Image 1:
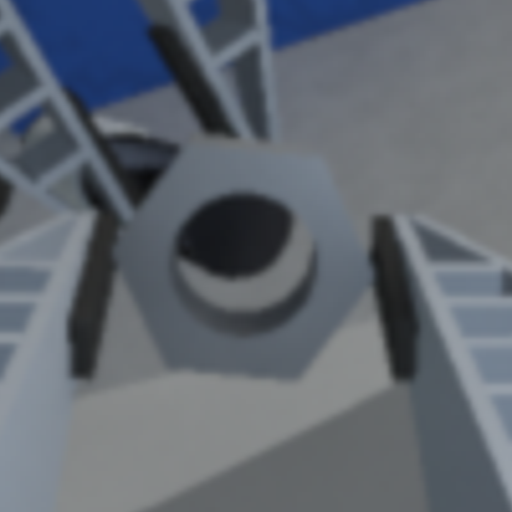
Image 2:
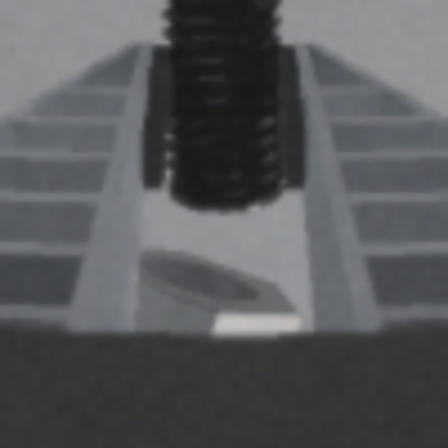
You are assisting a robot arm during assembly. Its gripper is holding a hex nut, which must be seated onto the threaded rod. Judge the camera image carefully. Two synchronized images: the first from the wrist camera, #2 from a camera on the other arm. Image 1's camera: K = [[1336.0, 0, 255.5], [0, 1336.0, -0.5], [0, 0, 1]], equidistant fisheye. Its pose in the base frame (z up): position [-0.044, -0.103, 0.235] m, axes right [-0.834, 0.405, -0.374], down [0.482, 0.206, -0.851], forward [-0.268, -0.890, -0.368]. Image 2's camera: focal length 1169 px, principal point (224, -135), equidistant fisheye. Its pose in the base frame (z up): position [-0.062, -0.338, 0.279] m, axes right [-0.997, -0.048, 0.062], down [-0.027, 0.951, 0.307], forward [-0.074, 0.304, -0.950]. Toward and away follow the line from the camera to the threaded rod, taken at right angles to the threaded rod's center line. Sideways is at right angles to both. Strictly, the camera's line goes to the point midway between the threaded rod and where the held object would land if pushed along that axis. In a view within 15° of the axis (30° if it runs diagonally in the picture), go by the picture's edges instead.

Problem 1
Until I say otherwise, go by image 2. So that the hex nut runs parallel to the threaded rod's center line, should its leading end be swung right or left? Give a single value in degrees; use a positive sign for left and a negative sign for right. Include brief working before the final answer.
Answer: Leading end at (200, 279)
10 mm back along its center line: (180, 345)
If it were straight, that would be at (202, 343)
The difference has a component of 22.0 px left
At about 7.31 px/mm, that's 22.0 / 7.31 = 3.0 mm
Its rear end leans asin(3.0 / 10) = 17° that way, so its leading end points right
=> 17
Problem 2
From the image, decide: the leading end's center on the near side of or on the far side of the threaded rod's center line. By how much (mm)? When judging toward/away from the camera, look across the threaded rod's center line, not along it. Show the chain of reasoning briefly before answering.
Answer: Image 2: leading end at (200, 279), threaded rod at (226, 193)
Image 1: leading end at (243, 244), threaded rod at (240, 222)
Let g be the gap along the axis, d the offset away from image 2's camera, and s the offset to the right in image 2
s ≈ -3.8 mm
In image 2 it looks 11.6 mm out along the axis: 0.93 g - 0.36 d = 11.6
In image 1 it looks 1.4 mm out along the axis: 0.37 g + 0.76 d + 0.53 s = 1.4
Solving: g = 12.0 mm, d = -1.3 mm
=> near side, 1.3 mm
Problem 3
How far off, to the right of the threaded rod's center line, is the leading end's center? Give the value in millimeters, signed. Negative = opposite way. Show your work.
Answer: Leading end at (200, 279), threaded rod at (226, 193)
Gap along the axis ≈ 11.9 mm
Pushed straight on, it lands at (197, 198)
Its miss has a component of 28.8 px left
Scale that way ≈ 7.55 px/mm
Offset = 28.8 / 7.55 = 3.8 mm
=> -3.8
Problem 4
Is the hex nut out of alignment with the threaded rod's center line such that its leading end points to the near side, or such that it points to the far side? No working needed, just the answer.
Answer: far side
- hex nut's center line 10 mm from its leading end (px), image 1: (243, 259)
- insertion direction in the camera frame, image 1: [-0.36, 0.02, 0.93]
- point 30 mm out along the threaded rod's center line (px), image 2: (231, 386)
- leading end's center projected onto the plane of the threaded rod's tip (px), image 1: (211, 230)
